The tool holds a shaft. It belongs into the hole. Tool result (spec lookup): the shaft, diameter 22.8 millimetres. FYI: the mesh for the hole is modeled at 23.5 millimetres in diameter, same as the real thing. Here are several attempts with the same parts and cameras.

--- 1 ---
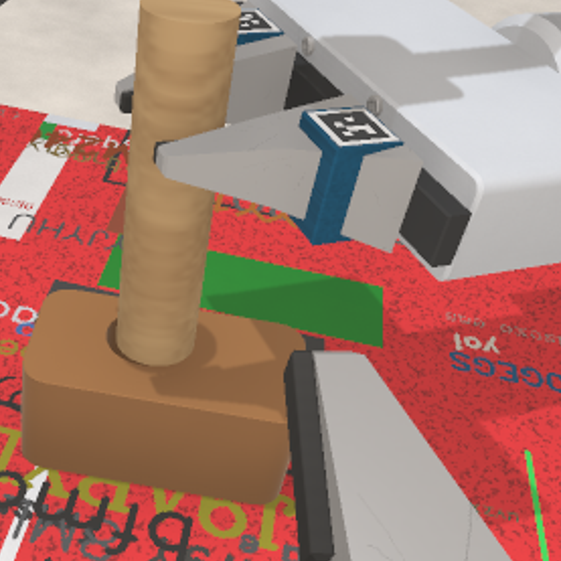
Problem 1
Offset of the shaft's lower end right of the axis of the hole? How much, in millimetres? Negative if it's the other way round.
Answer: 3

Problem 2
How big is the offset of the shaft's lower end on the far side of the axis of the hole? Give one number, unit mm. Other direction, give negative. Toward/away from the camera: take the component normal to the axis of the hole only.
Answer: -3

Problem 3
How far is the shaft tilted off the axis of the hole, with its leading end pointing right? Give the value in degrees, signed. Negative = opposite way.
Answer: 2
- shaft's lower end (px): [155, 340]

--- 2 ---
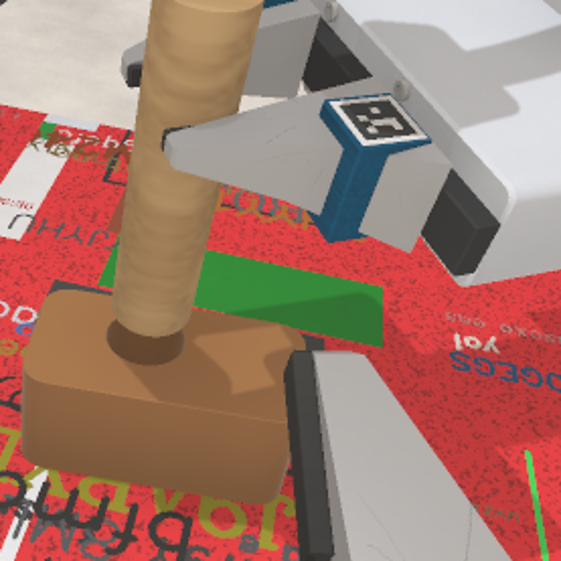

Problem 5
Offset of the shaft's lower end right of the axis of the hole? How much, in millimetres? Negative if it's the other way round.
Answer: 0

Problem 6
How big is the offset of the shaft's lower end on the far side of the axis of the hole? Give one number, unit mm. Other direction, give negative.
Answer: -2

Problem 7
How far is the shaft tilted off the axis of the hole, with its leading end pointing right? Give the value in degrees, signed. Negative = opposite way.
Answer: -2
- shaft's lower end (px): [151, 306]

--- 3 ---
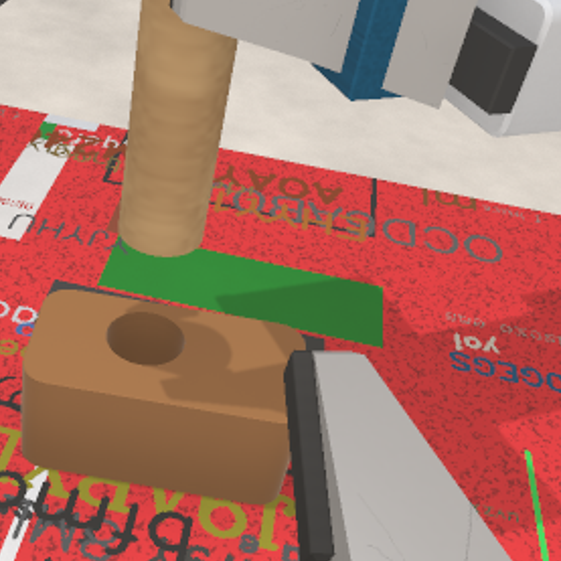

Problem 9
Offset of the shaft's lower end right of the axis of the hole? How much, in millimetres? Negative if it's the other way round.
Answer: 0

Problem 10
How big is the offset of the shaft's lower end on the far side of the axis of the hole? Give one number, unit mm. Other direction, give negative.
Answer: 0

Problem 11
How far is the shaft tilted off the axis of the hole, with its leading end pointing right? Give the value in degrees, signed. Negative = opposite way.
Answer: 0
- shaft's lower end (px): [160, 231]

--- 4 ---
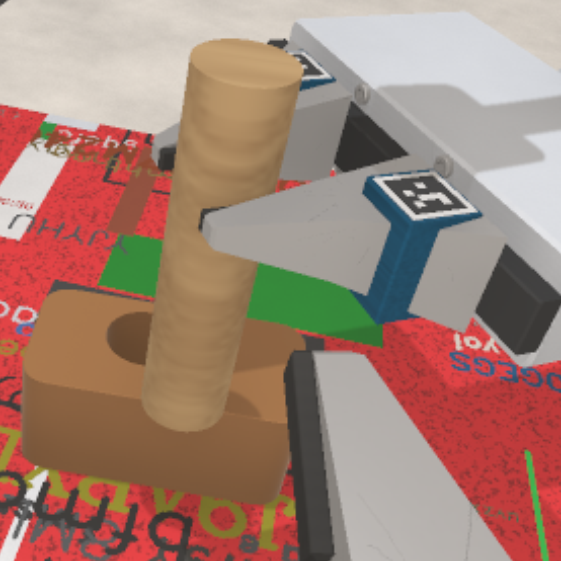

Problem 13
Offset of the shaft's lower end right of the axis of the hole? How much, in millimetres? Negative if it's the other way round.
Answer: 13

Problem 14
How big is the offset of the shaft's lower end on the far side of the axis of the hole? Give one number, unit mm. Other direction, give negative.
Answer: -25

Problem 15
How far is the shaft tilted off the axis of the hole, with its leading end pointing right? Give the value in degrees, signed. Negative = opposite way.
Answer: 0
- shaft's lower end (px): [182, 399]

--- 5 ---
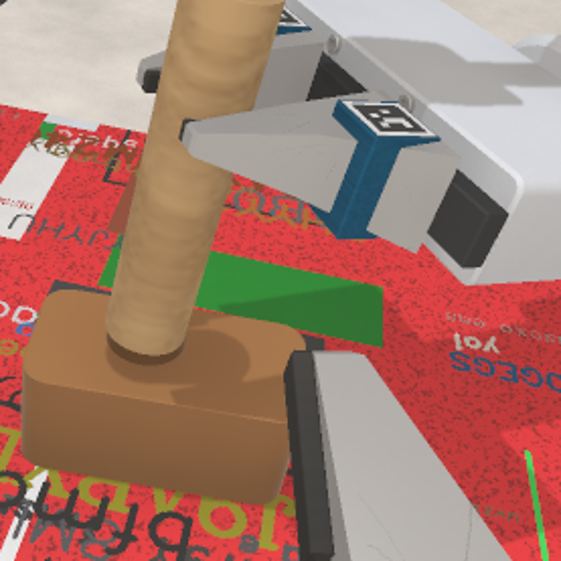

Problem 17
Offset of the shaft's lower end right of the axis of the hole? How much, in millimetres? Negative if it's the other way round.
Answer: -1

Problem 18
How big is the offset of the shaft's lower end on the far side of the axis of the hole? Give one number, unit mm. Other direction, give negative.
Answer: -7

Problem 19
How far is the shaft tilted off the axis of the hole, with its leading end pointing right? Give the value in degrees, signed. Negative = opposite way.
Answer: -5
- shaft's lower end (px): [144, 328]

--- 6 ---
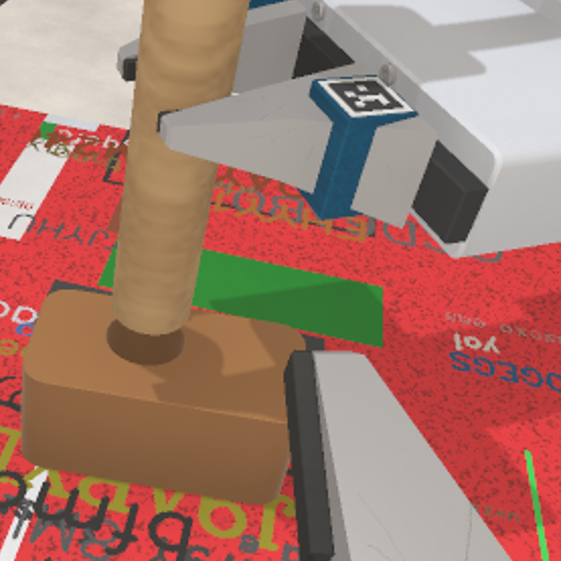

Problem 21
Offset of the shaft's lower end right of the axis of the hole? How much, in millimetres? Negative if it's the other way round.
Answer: 0

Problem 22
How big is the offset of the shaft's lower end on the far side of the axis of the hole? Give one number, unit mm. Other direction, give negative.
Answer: 0

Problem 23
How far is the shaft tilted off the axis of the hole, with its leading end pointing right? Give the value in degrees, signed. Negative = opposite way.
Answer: 0
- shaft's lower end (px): [150, 307]

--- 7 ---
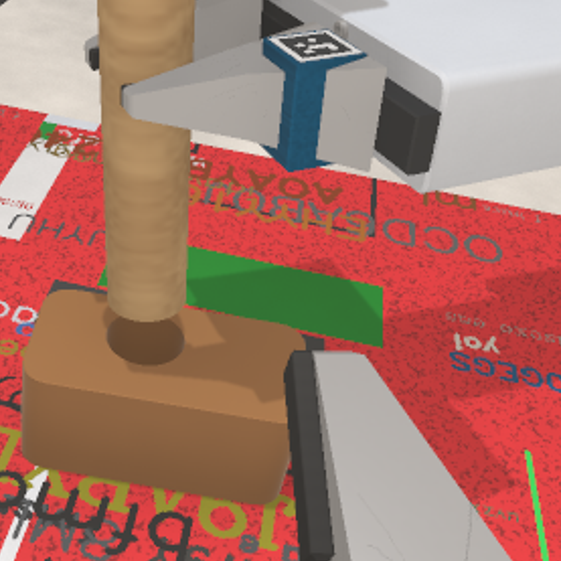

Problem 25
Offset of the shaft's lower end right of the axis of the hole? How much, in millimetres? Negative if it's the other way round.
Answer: -1

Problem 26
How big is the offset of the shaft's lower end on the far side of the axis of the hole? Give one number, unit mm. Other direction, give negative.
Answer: 4

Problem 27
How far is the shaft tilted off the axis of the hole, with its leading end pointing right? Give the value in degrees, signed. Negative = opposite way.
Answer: 6
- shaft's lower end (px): [146, 297]

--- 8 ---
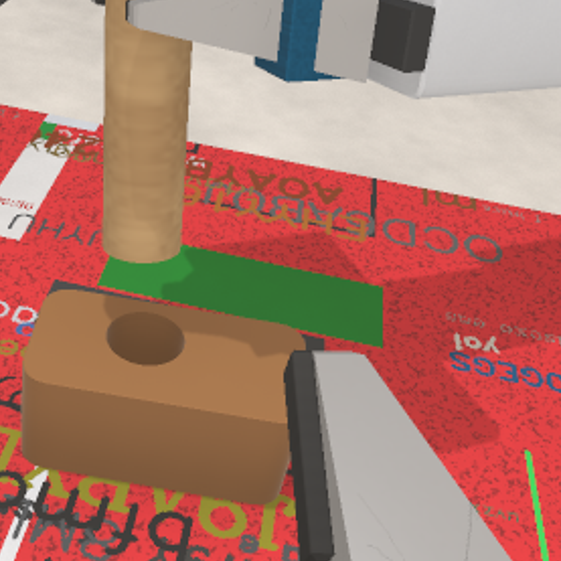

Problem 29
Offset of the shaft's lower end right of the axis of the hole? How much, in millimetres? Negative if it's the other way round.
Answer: -5

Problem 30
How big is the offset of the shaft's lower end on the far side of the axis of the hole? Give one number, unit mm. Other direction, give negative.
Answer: 14

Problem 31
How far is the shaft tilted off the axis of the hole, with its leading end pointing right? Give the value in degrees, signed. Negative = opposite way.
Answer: 5
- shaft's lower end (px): [141, 246]
